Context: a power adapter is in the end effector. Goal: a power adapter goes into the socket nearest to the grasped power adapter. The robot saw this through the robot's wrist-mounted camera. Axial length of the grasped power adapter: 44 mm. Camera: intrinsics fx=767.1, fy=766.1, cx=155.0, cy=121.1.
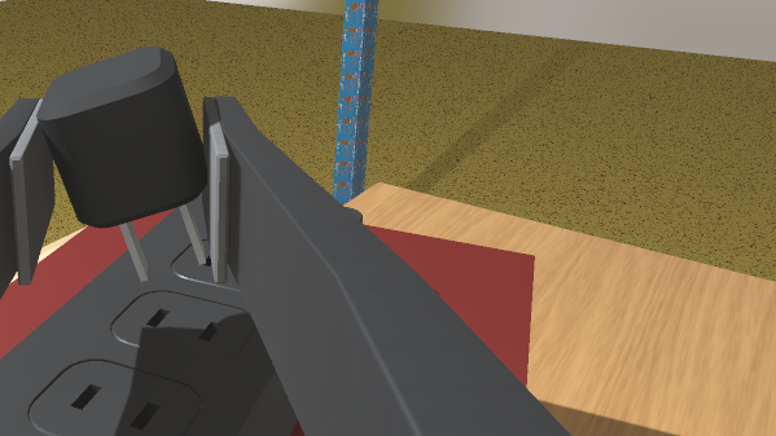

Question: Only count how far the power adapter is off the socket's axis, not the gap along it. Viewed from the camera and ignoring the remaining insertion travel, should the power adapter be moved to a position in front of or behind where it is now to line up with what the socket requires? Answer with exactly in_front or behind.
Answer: behind
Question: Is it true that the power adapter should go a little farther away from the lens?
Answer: Yes
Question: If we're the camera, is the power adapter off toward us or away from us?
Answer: toward us
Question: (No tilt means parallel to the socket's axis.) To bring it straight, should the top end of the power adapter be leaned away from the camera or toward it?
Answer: Lean it 3 degrees away from the camera.
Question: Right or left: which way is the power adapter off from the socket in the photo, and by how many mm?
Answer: Left, 2.2 mm
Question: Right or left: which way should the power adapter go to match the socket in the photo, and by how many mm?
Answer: Right, 2.2 mm
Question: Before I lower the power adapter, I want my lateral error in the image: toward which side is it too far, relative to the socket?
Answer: The left.
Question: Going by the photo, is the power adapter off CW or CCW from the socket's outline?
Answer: It's off 27° CCW.
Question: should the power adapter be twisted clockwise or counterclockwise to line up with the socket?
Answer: clockwise
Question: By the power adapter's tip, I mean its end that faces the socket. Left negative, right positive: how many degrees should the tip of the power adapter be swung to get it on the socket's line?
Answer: -18°
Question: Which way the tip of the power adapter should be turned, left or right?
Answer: It should be turned to the left.
